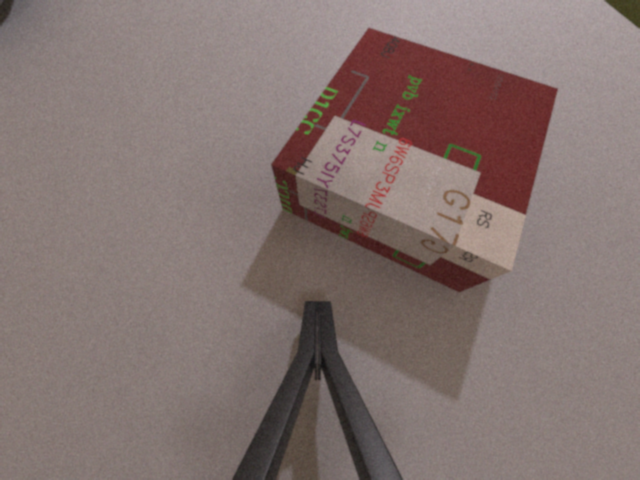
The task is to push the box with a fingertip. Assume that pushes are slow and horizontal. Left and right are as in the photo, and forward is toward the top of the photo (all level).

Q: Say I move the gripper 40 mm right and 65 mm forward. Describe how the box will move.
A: It slides along with almost no turn.
